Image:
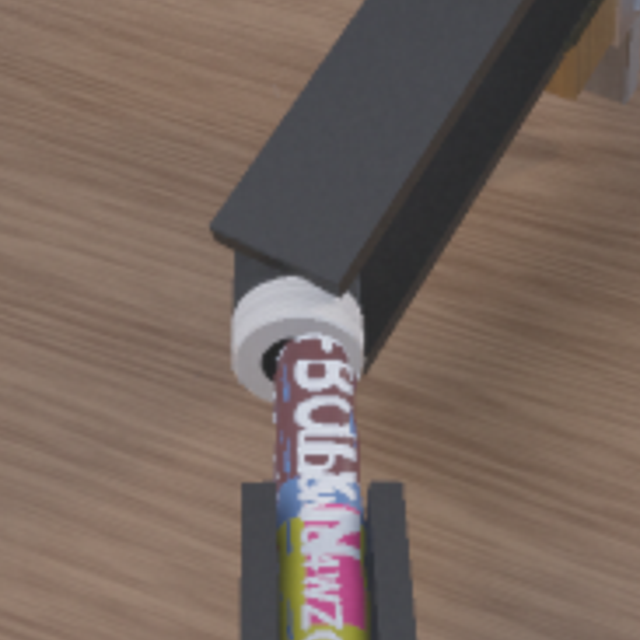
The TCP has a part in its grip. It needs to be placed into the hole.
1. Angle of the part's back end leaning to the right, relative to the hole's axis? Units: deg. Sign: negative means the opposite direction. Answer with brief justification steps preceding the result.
Leading end at [313, 357]
30 mm back along its center line: [320, 560]
If it were straight, that would be at [320, 560]
The difference has a component of 0.2 px to the left
At about 9.45 px/mm, that's 0.2 / 9.45 = 0.0 mm
Its back end leans asin(0.0 / 30) = 0° that way
Final answer: 0
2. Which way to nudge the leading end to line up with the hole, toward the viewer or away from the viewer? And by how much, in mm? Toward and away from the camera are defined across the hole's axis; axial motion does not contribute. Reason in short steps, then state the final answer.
Leading end at [313, 357], hole at [298, 363]
Gap along the axis ≈ 5.8 mm
Pushed straight in, it lands at [312, 323]
Its miss has a component of 38.9 px toward the viewer
Scale that way ≈ 5.65 px/mm
Offset = 38.9 / 5.65 = 6.9 mm
Final answer: 6.9 mm away
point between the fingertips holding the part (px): [319, 537]
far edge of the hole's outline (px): [299, 389]
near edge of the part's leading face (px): [312, 334]
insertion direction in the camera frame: [-0.03, -0.74, 0.67]
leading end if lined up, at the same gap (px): [299, 397]
